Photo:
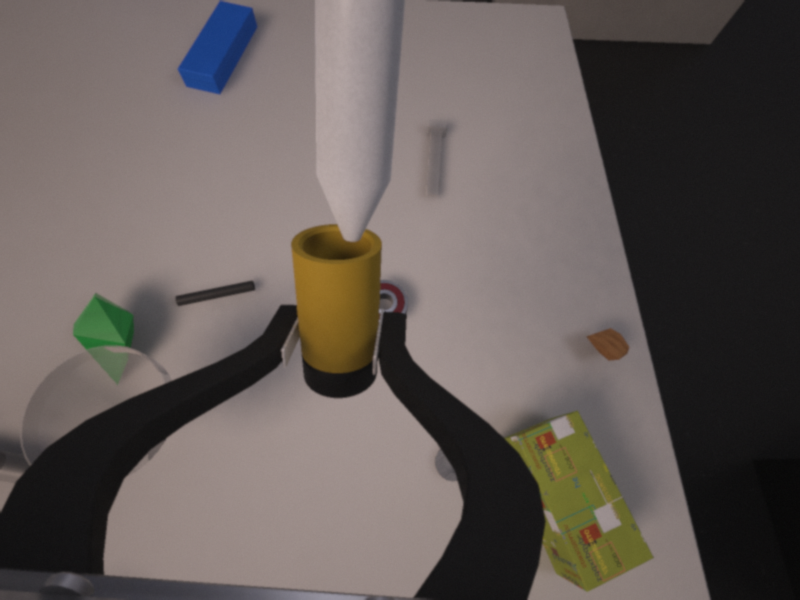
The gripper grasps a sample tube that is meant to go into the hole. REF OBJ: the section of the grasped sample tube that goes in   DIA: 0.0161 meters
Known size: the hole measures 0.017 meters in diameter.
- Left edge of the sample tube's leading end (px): (343, 237)
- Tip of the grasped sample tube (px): (352, 238)
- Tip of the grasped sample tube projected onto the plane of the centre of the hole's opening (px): (352, 250)
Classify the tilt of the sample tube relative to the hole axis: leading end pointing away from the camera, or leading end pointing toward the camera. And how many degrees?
Toward, 3°
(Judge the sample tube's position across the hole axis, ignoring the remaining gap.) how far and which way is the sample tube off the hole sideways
3.6 mm right
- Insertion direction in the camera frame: [-0.06, 0.83, 0.55]
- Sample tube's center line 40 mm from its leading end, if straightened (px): (350, 38)
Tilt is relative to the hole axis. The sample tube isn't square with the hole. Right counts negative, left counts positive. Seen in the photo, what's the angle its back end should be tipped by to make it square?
2°
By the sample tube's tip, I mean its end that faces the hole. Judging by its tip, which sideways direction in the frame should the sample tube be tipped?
Right
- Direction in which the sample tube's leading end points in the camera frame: [-0.09, 0.86, 0.51]
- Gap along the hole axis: 3.2 mm
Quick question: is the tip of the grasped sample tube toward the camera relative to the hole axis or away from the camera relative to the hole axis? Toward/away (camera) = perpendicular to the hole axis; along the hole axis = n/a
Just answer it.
Toward
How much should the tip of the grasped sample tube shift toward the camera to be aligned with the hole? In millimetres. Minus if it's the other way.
-4.4
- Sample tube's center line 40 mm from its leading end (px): (358, 39)
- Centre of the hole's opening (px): (337, 242)
